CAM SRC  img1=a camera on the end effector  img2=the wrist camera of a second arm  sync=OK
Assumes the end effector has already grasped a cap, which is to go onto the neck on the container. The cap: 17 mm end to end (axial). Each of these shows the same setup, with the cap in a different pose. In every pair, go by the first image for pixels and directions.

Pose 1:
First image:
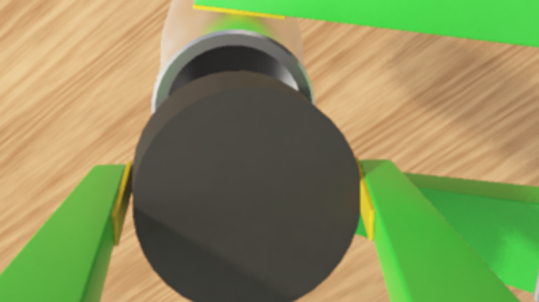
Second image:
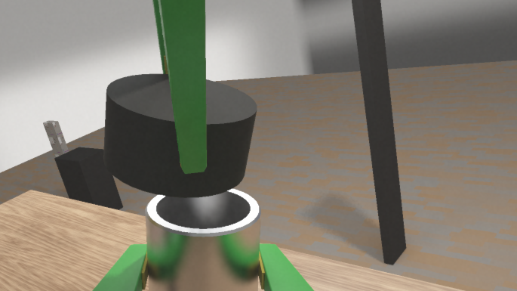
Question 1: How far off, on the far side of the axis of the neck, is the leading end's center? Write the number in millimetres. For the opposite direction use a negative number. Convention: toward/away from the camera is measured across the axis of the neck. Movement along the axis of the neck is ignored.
7
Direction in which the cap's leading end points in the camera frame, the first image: [-0.15, -0.09, 0.98]

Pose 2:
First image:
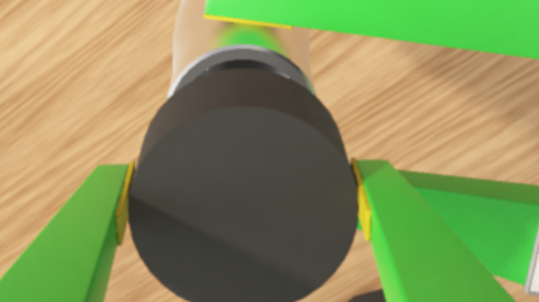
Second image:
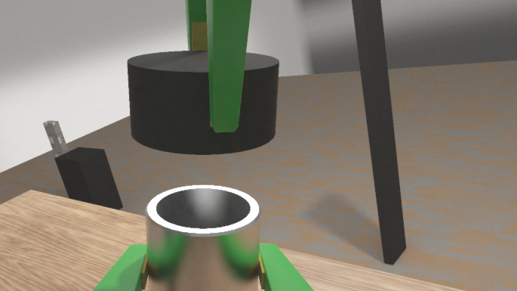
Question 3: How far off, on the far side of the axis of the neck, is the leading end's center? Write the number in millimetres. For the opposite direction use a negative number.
0
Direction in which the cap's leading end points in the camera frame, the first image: [-0.03, -0.28, 0.96]

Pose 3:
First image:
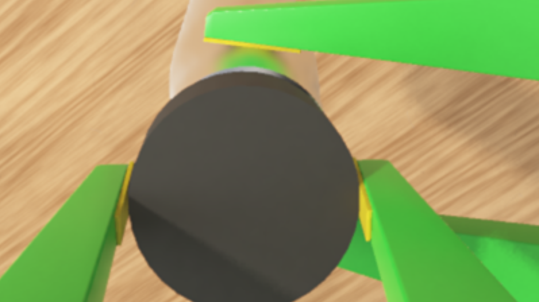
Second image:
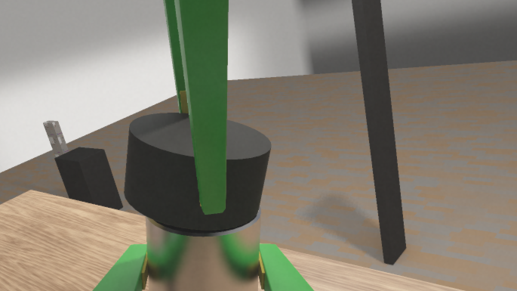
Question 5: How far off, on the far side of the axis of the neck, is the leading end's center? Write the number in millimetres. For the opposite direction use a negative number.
3
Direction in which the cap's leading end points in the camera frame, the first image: [-0.06, -0.08, 1.00]

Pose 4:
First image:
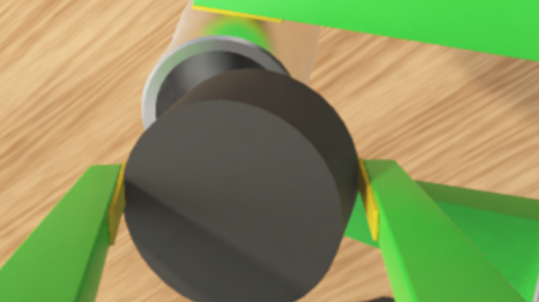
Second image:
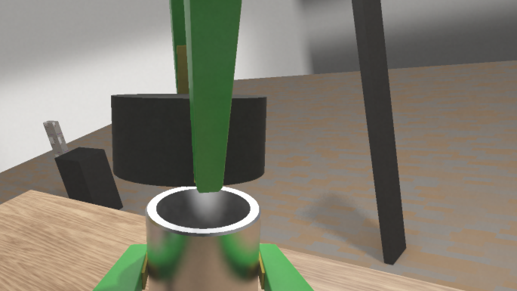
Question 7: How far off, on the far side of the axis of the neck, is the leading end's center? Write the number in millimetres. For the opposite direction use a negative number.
2
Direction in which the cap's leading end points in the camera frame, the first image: [0.26, -0.23, 0.94]

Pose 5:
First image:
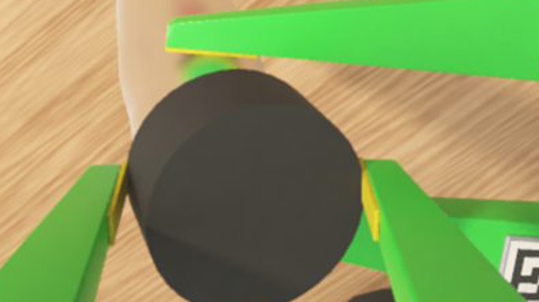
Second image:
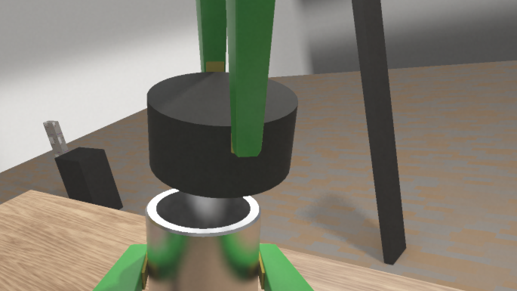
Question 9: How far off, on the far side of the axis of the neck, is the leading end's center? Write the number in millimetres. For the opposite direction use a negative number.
-4
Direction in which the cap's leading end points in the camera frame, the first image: [-0.32, -0.26, 0.91]
